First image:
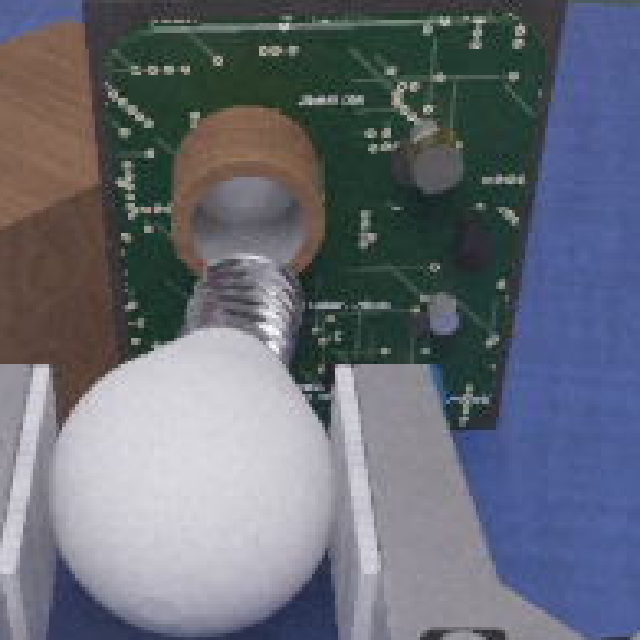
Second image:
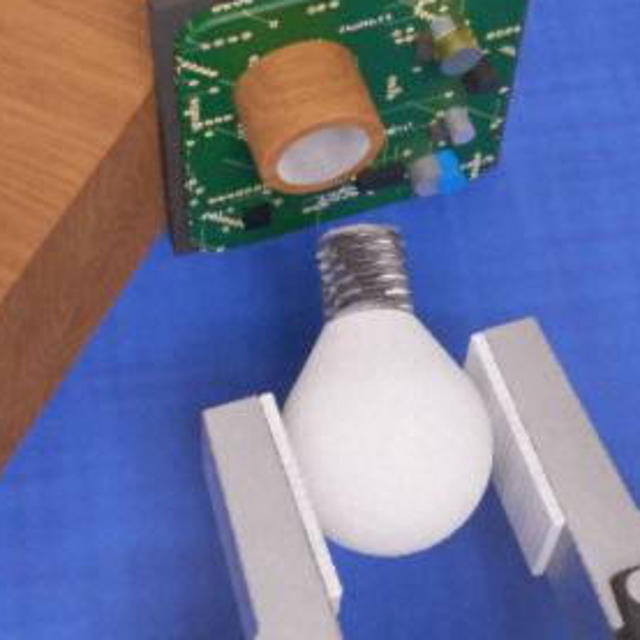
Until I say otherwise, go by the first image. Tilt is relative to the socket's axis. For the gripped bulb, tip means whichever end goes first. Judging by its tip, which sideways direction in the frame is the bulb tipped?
Right

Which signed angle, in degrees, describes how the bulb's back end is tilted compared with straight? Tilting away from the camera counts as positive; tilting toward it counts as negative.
+8°

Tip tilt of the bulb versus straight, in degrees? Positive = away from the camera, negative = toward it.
-8°
